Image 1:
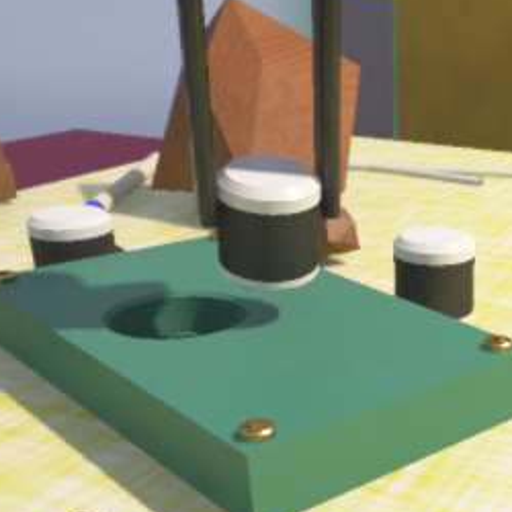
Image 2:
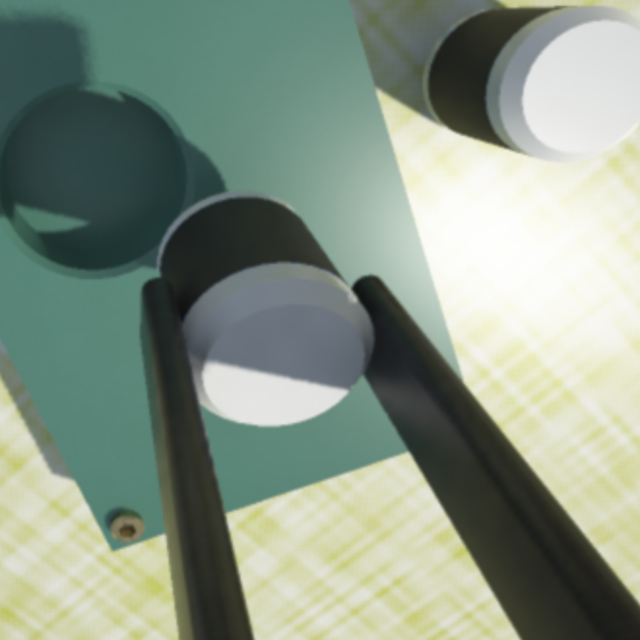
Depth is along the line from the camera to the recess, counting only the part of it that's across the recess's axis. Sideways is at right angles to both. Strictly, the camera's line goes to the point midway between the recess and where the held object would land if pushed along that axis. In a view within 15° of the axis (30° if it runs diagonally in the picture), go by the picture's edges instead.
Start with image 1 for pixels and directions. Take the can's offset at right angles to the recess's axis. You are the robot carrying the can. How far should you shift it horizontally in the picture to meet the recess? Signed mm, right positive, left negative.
-21.7 mm
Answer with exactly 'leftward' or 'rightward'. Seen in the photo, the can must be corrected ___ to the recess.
leftward
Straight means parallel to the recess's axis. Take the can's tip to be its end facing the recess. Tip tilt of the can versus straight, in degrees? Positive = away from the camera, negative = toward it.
+11°
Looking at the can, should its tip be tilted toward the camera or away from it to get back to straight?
toward
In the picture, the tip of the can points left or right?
left
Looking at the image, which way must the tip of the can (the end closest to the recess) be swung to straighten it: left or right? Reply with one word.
right
